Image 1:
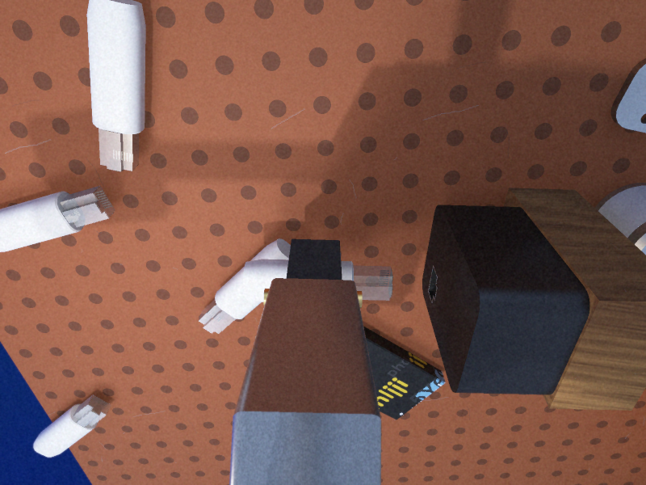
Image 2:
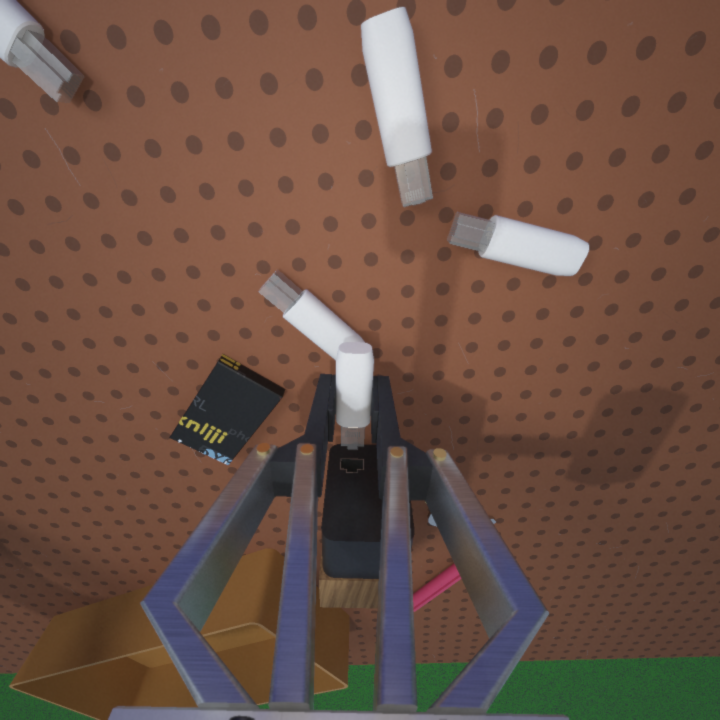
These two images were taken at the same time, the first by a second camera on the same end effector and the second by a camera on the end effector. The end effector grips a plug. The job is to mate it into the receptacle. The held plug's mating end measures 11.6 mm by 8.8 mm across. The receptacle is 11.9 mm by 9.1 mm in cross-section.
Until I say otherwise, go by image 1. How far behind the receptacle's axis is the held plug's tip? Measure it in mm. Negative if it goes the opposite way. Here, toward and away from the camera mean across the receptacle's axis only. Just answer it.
0.0

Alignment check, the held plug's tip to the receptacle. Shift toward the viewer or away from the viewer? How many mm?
0.0 mm
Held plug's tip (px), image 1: (390, 283)
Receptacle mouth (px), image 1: (432, 284)
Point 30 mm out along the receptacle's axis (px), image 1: (355, 282)
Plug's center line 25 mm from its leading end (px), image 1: (326, 282)
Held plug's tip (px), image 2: (352, 442)
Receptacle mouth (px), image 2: (352, 464)
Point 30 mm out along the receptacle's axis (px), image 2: (353, 421)
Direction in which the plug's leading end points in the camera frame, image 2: [-0.03, 0.85, 0.53]
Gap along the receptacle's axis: 16.4 mm
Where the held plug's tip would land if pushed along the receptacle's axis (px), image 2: (351, 464)
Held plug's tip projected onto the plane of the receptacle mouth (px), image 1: (432, 284)
